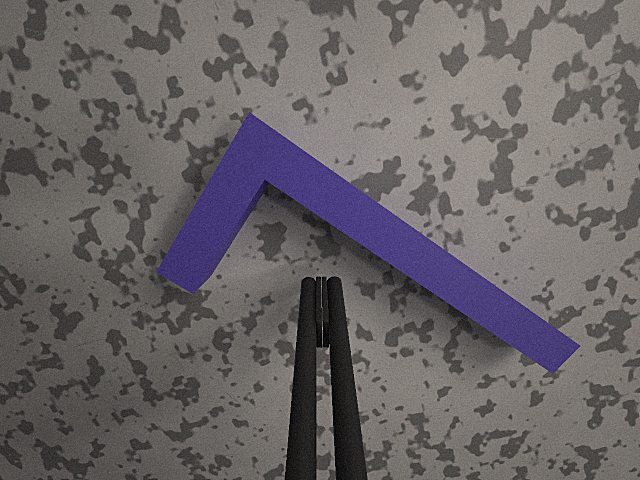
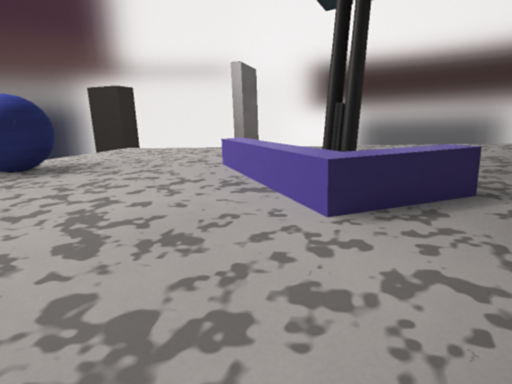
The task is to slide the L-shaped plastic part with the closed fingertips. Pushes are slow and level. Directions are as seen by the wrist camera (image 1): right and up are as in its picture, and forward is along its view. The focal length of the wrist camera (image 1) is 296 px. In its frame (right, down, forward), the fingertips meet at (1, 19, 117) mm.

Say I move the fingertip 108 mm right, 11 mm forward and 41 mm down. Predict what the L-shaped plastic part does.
It slides along with almost no turn.

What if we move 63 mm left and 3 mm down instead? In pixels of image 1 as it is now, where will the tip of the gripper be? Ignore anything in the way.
(160, 295)

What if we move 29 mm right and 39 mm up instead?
(394, 189)
